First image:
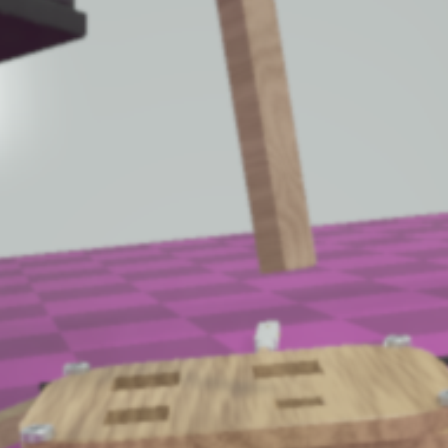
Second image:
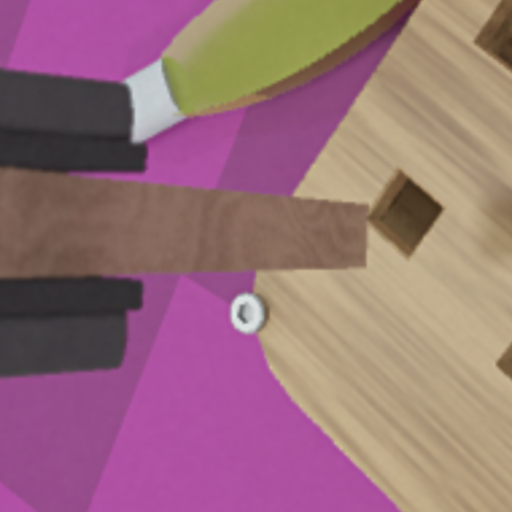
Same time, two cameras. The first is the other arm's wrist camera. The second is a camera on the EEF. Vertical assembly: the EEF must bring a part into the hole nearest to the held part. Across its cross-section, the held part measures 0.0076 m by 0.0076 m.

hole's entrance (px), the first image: [299, 401]
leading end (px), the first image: [288, 269]
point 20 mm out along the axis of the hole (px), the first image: [291, 295]
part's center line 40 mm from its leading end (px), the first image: [253, 55]
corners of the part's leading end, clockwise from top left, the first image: [260, 274], [290, 268], [316, 265], [286, 271]
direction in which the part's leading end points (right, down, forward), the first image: [0.16, 0.98, 0.09]
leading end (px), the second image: [338, 235]
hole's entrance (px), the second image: [403, 213]
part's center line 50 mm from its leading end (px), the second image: [104, 226]
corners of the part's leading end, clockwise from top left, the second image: [311, 202], [369, 204], [367, 268], [308, 265]
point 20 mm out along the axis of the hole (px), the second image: [329, 210]
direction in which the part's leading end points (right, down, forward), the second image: [0.41, 0.03, 0.91]
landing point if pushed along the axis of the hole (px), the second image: [428, 236]
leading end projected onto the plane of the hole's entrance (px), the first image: [297, 395]
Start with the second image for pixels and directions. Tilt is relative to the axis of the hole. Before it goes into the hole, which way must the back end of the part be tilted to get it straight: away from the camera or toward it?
The back end must be tilted 7° away from the camera.
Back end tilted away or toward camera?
toward
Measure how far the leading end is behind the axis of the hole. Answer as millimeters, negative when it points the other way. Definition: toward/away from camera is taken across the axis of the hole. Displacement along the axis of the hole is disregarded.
-3.9
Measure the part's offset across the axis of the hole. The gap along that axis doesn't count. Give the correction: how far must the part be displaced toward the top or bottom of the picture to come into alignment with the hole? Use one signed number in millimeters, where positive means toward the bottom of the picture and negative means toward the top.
-3.0 mm
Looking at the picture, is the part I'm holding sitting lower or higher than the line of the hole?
lower
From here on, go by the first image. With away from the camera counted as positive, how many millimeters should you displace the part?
-4.9 mm
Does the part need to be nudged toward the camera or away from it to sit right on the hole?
Toward it
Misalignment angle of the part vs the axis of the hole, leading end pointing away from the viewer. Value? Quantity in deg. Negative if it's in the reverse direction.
-5
